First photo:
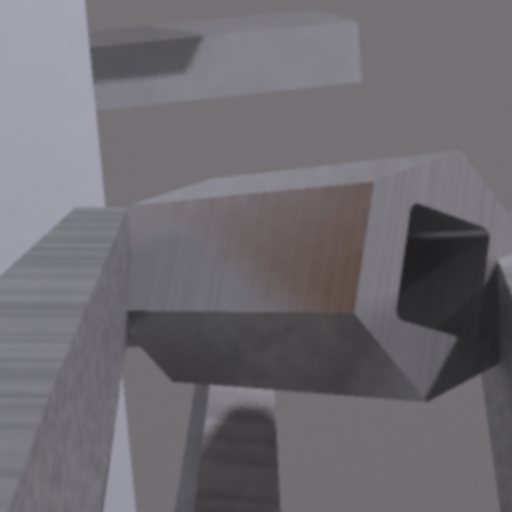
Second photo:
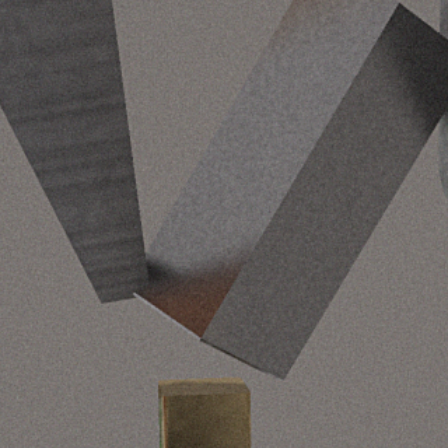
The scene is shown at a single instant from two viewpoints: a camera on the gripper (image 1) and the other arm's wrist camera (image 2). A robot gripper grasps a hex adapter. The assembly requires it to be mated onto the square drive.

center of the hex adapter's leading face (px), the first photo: (190, 278)
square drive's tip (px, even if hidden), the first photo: (185, 247)
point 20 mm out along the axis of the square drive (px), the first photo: (197, 228)
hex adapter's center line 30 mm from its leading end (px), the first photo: (383, 273)
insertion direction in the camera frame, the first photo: [-0.15, 0.24, 0.96]
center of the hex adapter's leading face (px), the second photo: (207, 331)
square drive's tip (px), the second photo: (203, 386)
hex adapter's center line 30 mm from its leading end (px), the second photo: (352, 86)
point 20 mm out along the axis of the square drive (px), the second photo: (199, 204)
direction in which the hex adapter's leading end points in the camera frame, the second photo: [-0.51, 0.86, 0.08]
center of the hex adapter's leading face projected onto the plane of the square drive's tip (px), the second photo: (208, 392)
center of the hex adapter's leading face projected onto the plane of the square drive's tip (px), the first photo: (187, 282)
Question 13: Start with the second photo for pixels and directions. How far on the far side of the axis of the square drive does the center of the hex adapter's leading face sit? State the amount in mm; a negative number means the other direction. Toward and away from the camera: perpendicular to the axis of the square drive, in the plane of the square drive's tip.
-4
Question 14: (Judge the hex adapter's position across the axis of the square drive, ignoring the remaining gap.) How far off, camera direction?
4 mm too close to the camera.
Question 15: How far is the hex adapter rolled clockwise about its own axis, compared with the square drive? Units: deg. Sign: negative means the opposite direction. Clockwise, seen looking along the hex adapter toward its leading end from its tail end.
10.5
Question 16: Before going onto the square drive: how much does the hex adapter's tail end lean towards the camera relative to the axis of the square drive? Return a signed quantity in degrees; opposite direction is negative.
-0.8
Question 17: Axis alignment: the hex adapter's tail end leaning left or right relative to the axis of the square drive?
right
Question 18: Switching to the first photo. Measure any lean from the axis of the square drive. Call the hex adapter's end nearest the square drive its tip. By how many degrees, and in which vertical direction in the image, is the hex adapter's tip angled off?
2.3° up
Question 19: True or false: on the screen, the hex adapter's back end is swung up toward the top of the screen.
False
